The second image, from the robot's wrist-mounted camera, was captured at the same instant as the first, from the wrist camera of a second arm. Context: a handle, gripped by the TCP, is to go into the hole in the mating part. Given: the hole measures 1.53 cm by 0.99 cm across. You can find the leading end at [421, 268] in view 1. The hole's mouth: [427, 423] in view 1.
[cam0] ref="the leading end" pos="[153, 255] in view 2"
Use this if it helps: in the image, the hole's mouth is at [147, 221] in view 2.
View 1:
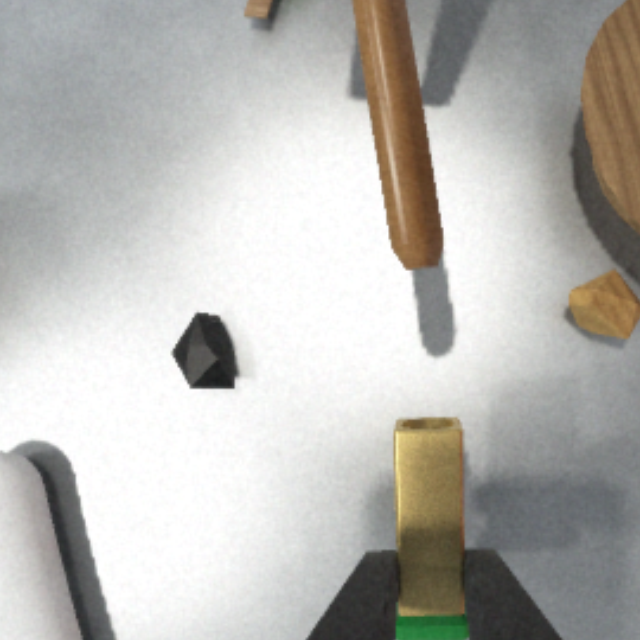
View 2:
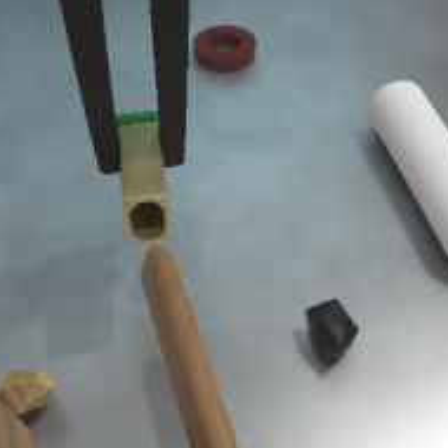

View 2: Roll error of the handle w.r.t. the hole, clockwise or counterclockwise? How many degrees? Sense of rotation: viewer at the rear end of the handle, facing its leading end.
Clockwise, 25 degrees
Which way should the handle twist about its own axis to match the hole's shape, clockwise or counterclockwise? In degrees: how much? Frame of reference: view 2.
Counterclockwise, 25 degrees
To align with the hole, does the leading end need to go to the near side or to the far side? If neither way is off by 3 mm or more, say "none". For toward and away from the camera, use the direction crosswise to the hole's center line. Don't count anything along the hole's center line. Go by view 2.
Far side
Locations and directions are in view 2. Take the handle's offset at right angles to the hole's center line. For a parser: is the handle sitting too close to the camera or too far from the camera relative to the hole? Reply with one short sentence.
It is too close to the camera.
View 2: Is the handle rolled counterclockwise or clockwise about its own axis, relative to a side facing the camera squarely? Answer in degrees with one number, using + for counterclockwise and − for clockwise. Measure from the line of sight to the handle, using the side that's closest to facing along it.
-33
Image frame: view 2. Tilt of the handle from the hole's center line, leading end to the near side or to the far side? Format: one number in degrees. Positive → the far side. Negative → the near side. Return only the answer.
0
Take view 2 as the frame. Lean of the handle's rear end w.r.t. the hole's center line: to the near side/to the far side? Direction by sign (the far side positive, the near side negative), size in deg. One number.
0
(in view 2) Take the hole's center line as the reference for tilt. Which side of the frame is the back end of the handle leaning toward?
Right
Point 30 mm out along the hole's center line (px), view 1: [425, 267]
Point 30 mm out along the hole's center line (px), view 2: [156, 298]
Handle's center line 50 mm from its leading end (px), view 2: [204, 418]
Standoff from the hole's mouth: 29.0 mm
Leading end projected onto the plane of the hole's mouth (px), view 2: [145, 181]
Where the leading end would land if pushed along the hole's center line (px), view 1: [424, 435]
